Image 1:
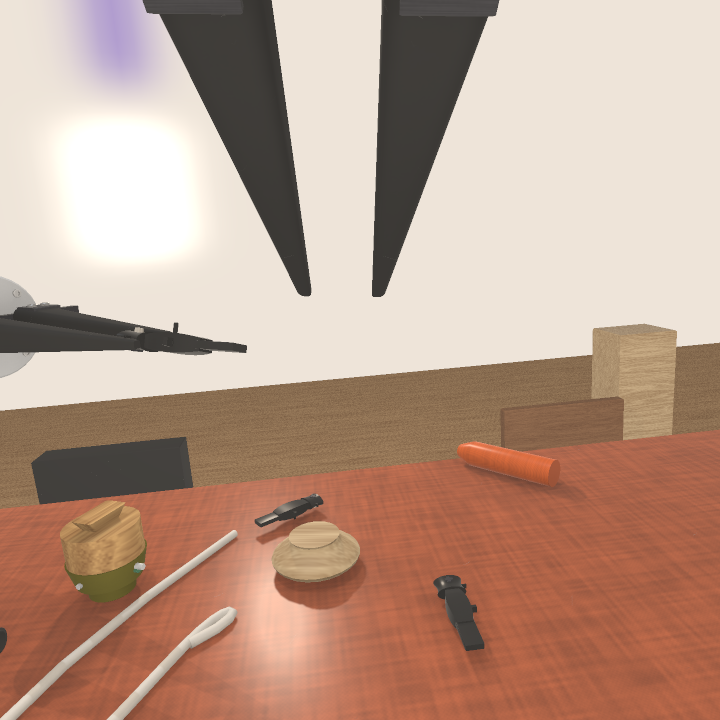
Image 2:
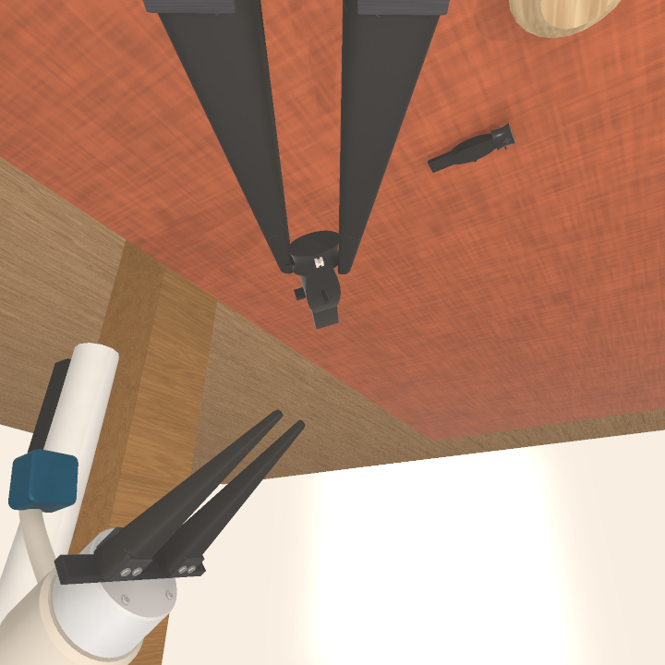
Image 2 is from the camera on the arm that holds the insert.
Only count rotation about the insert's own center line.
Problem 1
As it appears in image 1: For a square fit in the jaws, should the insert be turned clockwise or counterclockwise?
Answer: counterclockwise
